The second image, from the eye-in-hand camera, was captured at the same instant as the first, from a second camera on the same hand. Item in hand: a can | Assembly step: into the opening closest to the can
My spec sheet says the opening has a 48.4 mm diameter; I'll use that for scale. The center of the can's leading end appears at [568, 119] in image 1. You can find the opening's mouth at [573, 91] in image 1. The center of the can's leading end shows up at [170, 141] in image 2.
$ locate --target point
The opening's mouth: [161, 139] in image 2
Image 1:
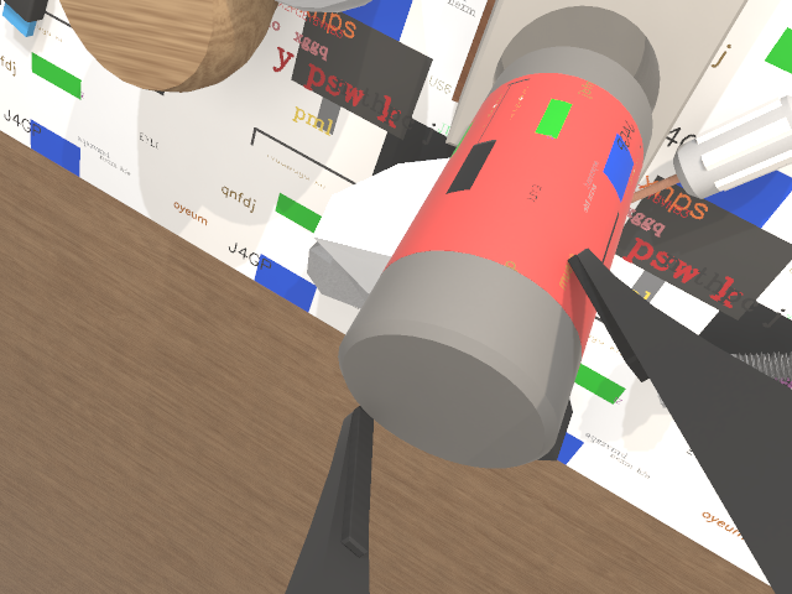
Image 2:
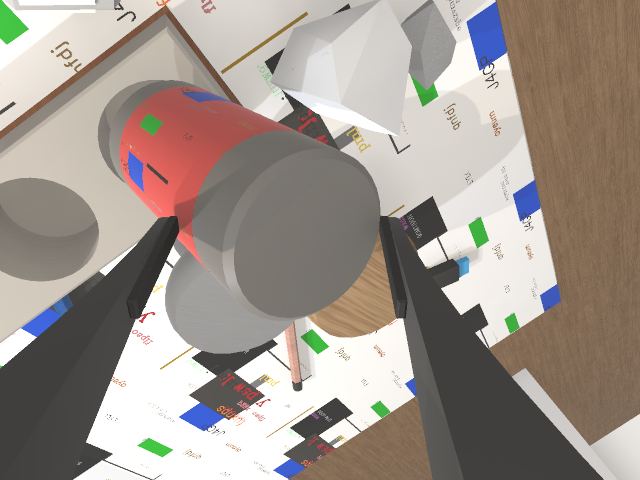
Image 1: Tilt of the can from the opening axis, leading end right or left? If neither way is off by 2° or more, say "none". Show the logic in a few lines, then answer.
Leading end at [568, 119]
50 mm back along its center line: [517, 233]
If it were straight, that would be at [570, 202]
The difference has a component of 55.7 px left
At about 4.28 px/mm, that's 55.7 / 4.28 = 13.0 mm
Its rear end leans asin(13.0 / 50) = 15° that way, so its leading end points right
Answer: right
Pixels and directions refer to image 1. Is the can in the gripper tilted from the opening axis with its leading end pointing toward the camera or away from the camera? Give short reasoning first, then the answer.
Leading end at [568, 119]
50 mm back along its center line: [517, 233]
If it were straight, that would be at [570, 202]
The difference has a component of 32.3 px away from the camera
At about 3.66 px/mm, that's 32.3 / 3.66 = 8.8 mm
Its rear end leans asin(8.8 / 50) = 10° that way, so its leading end points toward the camera
Answer: toward
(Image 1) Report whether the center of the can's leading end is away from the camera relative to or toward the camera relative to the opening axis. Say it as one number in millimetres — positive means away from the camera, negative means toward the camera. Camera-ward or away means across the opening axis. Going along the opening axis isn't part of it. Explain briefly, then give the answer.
Image 1: leading end at [568, 119], opening at [573, 91]
Image 2: leading end at [170, 141], opening at [161, 139]
Let g be the gap along the axis, d the offset away from image 1's camera, and s the offset to the right in image 1
s ≈ -1.9 mm
In image 1 it looks 7.7 mm out along the axis: 0.34 g + 0.94 d + 0.01 s = 7.7
In image 2 it looks 0.6 mm out along the axis: 0.3 g - 0.86 d - 0.4 s = 0.6
Solving: g = 11.3 mm, d = 4.1 mm
Answer: 4.1
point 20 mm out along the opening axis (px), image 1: [574, 116]
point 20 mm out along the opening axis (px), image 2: [161, 155]
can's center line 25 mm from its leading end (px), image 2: [194, 158]
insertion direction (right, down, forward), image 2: [-0.26, -0.46, 0.85]
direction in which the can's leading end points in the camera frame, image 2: [-0.55, -0.38, 0.75]
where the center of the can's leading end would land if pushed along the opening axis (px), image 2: [169, 132]
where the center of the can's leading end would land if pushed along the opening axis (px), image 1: [567, 105]
